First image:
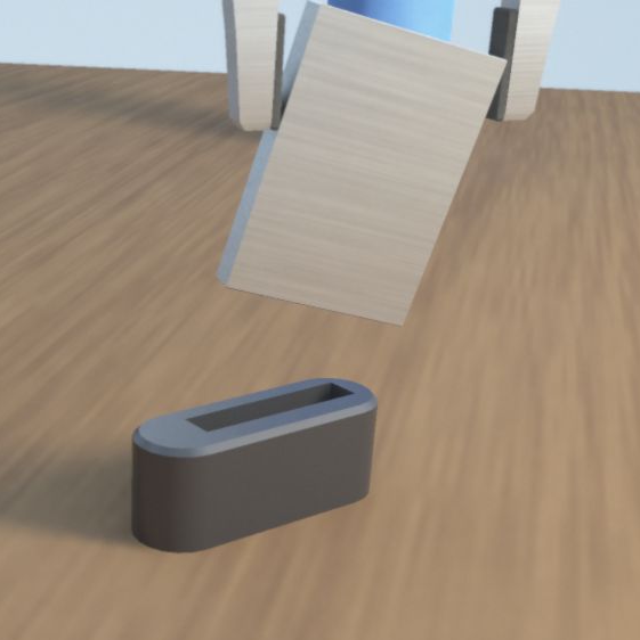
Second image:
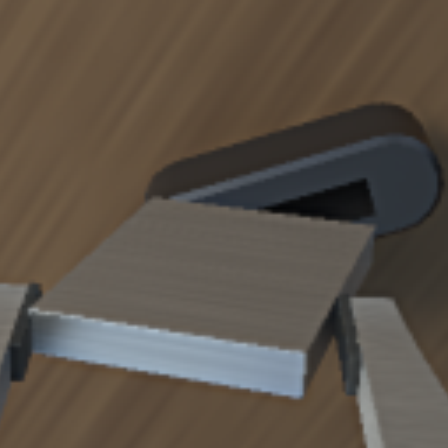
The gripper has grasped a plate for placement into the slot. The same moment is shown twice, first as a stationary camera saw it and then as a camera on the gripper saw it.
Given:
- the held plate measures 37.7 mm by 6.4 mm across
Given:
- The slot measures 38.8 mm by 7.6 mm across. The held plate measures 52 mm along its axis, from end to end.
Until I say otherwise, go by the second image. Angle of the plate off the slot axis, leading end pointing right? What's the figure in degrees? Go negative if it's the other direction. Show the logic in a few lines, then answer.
Leading end at (260, 229)
50 mm back along its center line: (165, 348)
If it were straight, that would be at (269, 371)
The difference has a component of 101.5 px left
At about 7.66 px/mm, that's 101.5 / 7.66 = 13.3 mm
Its back end leans asin(13.3 / 50) = 15° that way, so its leading end points right
=> 15
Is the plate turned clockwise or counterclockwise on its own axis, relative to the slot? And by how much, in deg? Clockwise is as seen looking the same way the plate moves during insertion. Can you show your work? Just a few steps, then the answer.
Across its leading end, its midline runs from (152, 215) to (373, 244)
Matched to the slot, that would run from (157, 250) to (370, 207)
So it's rolled about 19° clockwise
=> 19° clockwise
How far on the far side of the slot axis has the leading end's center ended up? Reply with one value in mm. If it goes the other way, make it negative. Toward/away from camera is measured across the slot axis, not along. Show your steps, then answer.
The second image: leading end at (260, 229), slot at (269, 225)
The first image: leading end at (309, 302), slot at (272, 406)
Let g be the gap along the axis, d the offset away from the second image's camera, and s the offset to the right in the second image
s ≈ -1.7 mm
In the second image it looks 0.5 mm out along the axis: 0.37 g + 0.93 d + 0.01 s = 0.5
In the first image it looks 20.2 mm out along the axis: 0.93 g + 0.33 d - 0.18 s = 20.2
Solving: g = 24.7 mm, d = -9.3 mm
=> -9.3
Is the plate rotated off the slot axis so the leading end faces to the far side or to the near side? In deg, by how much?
4° to the far side
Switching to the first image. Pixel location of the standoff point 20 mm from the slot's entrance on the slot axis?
(278, 313)
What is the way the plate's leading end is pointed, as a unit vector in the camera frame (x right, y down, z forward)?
[-0.27, 0.89, 0.37]
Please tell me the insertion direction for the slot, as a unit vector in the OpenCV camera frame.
[0.00, 0.91, 0.40]
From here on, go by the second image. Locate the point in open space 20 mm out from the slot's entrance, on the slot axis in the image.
(273, 268)
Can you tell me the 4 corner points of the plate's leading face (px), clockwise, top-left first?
(152, 197), (375, 225), (371, 263), (151, 232)
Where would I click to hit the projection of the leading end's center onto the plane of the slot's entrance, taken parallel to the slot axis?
(256, 179)
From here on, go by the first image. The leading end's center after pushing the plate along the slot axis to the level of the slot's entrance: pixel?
(301, 421)
